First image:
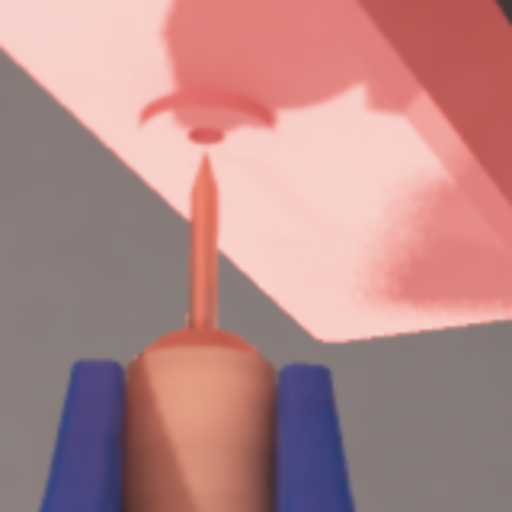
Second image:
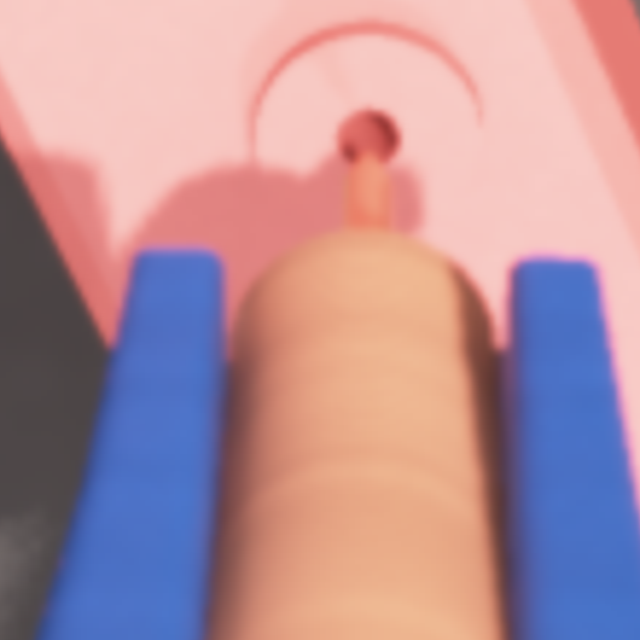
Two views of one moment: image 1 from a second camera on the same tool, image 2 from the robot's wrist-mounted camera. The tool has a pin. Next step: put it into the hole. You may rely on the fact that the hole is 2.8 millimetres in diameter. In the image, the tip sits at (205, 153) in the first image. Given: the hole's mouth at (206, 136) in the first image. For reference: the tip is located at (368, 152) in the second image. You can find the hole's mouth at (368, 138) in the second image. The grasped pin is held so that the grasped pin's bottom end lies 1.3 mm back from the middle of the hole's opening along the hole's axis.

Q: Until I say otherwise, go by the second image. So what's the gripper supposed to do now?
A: It's lined up and straight, so push it straight in.
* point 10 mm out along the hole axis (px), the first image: (203, 266)
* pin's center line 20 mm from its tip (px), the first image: (200, 424)
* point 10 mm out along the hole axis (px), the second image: (366, 253)
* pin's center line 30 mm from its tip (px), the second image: (360, 546)
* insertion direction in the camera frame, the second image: [0.01, -0.34, 0.94]
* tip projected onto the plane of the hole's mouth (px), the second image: (368, 138)
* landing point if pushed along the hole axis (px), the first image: (206, 136)
